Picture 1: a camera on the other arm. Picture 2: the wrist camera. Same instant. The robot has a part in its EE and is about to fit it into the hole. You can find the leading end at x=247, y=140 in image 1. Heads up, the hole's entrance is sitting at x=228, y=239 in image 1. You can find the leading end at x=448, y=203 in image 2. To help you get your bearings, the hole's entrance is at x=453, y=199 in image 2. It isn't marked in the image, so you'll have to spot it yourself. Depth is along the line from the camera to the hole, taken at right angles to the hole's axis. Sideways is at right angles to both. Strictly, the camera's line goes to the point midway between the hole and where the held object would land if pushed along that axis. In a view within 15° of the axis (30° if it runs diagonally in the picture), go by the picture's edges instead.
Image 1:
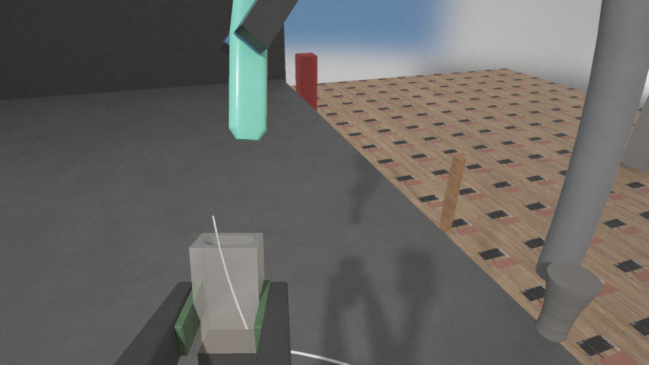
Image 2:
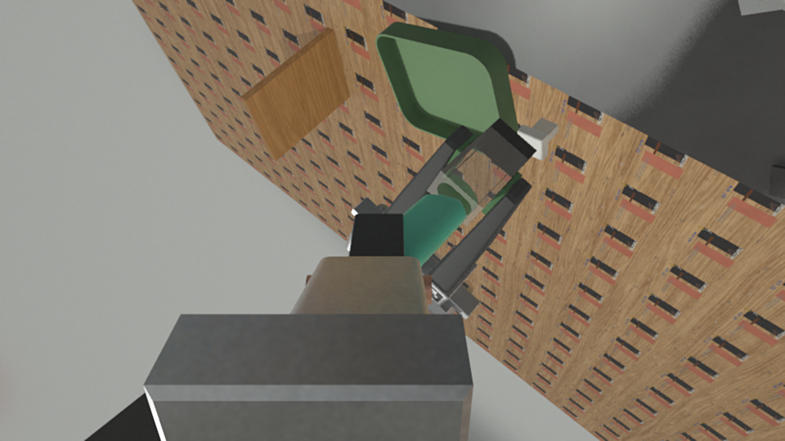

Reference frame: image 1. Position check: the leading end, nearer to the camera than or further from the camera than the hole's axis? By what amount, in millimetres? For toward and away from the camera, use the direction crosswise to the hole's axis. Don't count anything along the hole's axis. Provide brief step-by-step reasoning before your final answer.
Image 1: leading end at x=247, y=140, hole at x=228, y=239
Image 2: leading end at x=448, y=203, hole at x=453, y=199
Let g be the gap along the axis, d the offset away from image 1's camera, and s the offset to the right in image 1
s ≈ 8.3 mm
In image 1 it looks 36.8 mm out along the axis: 0.94 g + 0.34 d - 0.01 s = 36.8
In image 2 it looks 1.9 mm out along the axis: 0.75 g - 0.63 d - 0.19 s = 1.9
Solving: g = 28.8 mm, d = 28.8 mm
So: 28.8 mm further

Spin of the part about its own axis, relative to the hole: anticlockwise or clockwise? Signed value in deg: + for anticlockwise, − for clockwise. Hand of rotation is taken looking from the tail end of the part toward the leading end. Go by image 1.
31

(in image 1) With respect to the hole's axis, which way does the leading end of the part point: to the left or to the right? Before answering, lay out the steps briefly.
Leading end at x=247, y=140
30 mm back along its center line: x=248, y=60
If it were straight, that would be at x=244, y=56
The difference has a component of 4.5 px to the right
At about 2.75 px/mm, that's 4.5 / 2.75 = 1.6 mm
Its tail end leans asin(1.6 / 30) = 3° that way, so its leading end points to the left
So: left

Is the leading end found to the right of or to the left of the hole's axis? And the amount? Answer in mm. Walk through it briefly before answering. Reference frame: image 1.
Leading end at x=247, y=140, hole at x=228, y=239
Gap along the axis ≈ 29.0 mm
Pushed straight in, it lands at x=250, y=213
Its miss has a component of 23.9 px to the right
Scale that way ≈ 2.86 px/mm
Offset = 23.9 / 2.86 = 8.4 mm
So: 8.4 mm right

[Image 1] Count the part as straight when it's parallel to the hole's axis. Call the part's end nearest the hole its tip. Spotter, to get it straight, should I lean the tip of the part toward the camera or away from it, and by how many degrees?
Away from the camera, 13°

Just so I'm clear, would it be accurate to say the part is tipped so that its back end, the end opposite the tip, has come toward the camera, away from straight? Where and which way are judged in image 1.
No
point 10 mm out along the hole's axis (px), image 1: x=226, y=209
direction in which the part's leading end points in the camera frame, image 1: [-0.01, 1.00, -0.01]
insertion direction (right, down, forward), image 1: [0.00, 0.98, 0.22]
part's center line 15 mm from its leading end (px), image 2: x=425, y=226
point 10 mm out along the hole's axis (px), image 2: x=439, y=213
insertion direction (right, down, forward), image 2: [0.60, -0.55, 0.58]
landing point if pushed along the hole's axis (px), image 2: x=497, y=156

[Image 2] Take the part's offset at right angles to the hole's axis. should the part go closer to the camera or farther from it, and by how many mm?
farther from the camera, 29.9 mm

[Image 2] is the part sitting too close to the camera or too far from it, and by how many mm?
too close to the camera, 29.9 mm

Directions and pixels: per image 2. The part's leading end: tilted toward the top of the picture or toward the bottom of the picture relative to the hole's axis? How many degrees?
1° down
